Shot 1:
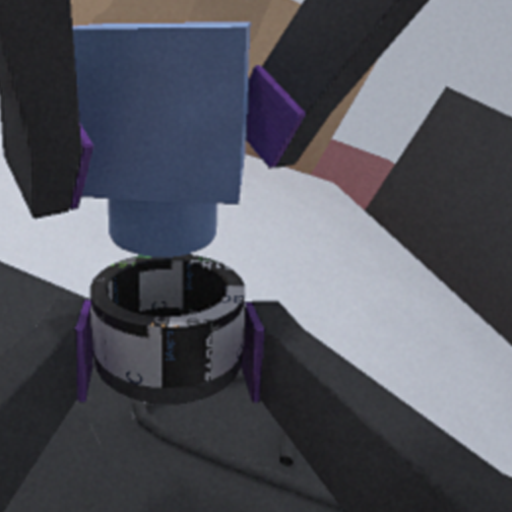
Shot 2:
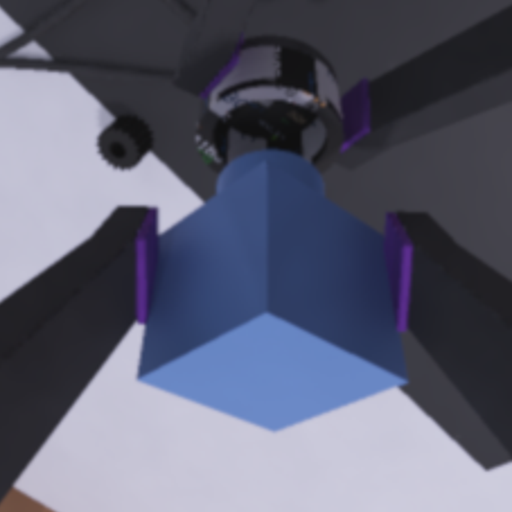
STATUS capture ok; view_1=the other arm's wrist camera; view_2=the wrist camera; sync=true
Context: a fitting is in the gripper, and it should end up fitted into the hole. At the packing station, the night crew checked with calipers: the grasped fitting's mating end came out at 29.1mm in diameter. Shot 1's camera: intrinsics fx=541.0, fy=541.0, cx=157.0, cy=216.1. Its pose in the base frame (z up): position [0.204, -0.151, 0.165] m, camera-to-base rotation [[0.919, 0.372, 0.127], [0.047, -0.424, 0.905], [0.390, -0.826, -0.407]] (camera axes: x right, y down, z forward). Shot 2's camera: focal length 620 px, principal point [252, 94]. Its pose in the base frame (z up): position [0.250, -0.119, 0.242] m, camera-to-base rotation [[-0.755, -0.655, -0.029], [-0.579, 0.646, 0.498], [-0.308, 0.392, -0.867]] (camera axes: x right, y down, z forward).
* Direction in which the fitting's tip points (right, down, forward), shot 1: [0.01, 0.93, 0.36]
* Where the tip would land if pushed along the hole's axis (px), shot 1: [163, 282]
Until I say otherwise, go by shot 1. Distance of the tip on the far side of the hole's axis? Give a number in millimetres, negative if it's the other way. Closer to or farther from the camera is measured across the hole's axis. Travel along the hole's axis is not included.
+2
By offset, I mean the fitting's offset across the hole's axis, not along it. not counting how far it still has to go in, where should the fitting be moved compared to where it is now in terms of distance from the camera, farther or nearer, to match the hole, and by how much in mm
nearer, 2 mm
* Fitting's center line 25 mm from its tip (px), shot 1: [161, 144]
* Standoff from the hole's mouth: 14 mm
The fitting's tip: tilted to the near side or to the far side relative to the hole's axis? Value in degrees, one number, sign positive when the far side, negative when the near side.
0
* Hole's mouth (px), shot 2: [269, 141]
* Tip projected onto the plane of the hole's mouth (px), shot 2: [269, 146]
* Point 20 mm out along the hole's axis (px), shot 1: [166, 217]
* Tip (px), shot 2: [270, 184]
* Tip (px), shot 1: [162, 235]
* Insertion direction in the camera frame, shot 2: [0.02, -0.67, 0.74]
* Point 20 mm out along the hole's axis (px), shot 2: [270, 196]
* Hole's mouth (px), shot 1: [167, 284]
